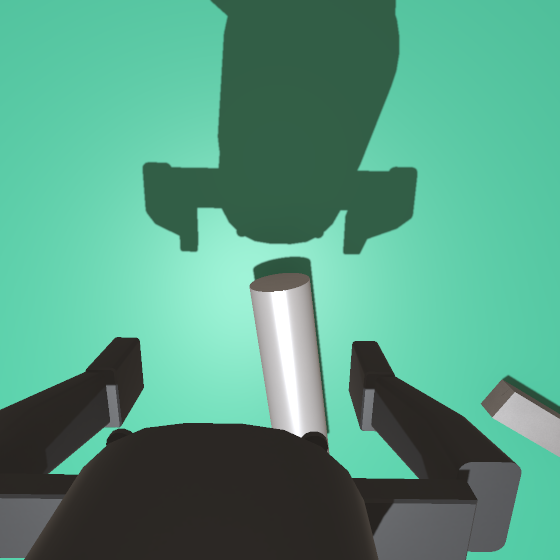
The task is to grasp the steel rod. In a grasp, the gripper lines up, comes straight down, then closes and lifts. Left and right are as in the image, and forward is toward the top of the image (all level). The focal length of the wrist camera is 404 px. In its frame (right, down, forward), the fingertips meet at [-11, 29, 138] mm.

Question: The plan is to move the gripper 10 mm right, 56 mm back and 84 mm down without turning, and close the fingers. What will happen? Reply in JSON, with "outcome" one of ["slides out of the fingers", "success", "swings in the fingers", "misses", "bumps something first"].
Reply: {"outcome": "success"}
